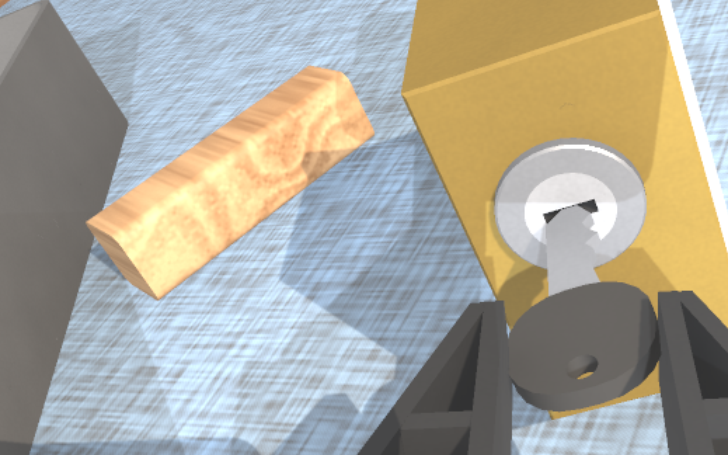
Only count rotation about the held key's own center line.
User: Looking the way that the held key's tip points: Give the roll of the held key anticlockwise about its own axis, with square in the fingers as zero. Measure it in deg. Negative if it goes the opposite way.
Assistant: 14.6

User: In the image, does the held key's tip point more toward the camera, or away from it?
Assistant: away
